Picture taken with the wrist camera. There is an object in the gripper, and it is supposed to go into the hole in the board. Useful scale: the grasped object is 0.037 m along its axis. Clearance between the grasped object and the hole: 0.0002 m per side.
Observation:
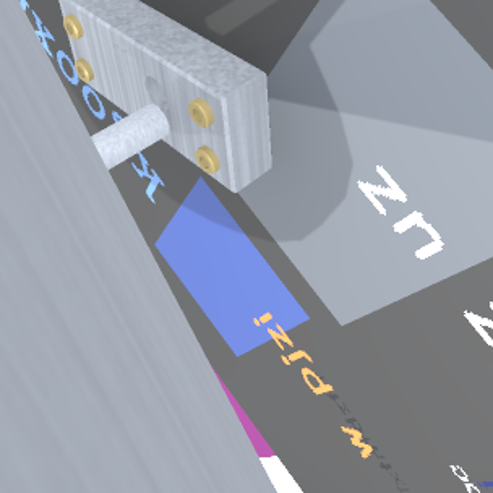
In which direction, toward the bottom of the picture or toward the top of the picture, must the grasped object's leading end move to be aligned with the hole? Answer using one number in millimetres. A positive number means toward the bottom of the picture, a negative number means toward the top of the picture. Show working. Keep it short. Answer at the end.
Tip at [158, 119], hole at [156, 93]
Gap along the axis ≈ 1.6 mm
Pushed straight in, it lands at [165, 115]
Its miss has a component of 23.1 px toward the bottom of the picture
Scale that way ≈ 5.49 px/mm
Offset = 23.1 / 5.49 = 4.2 mm
=> -4.2
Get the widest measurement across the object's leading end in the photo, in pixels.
36 px
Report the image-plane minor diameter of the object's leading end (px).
14 px
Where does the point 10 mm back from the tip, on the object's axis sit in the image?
[112, 145]
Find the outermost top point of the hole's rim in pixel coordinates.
[146, 77]
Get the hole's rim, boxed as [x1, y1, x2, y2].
[145, 76, 168, 110]
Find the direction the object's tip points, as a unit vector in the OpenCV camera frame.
[0.74, -0.44, 0.51]
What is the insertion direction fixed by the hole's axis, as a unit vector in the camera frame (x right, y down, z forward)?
[0.73, -0.46, 0.51]
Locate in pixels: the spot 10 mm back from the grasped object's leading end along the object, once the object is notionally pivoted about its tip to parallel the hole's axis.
[113, 146]
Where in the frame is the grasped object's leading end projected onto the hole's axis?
[149, 97]
